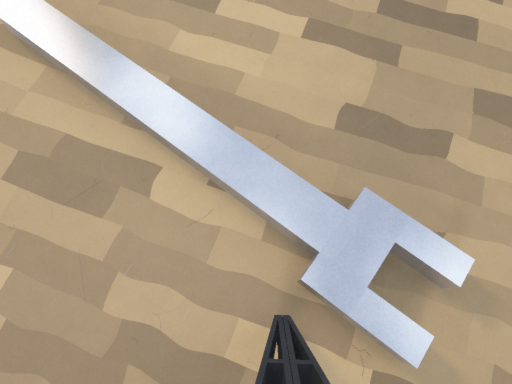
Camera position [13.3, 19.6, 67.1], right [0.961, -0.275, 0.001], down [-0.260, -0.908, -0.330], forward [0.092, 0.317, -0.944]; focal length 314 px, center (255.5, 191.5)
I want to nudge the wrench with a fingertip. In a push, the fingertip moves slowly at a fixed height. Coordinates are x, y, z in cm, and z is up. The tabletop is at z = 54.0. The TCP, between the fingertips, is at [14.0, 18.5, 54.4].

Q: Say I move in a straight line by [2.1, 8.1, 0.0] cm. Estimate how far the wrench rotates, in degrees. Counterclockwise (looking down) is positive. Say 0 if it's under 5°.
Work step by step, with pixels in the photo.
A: The push goes from [281, 324] to [272, 127].
In the photo, it goes mostly up.
The center of mass is at [208, 146].
The push's line passes right of the center of mass.
Pushing up, right of the center of mass, turns it counterclockwise.
Answer: 18

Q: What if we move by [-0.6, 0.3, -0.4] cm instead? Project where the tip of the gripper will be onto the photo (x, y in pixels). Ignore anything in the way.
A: [264, 319]

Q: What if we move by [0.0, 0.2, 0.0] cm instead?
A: [279, 318]

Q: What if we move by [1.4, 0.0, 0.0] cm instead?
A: [317, 313]
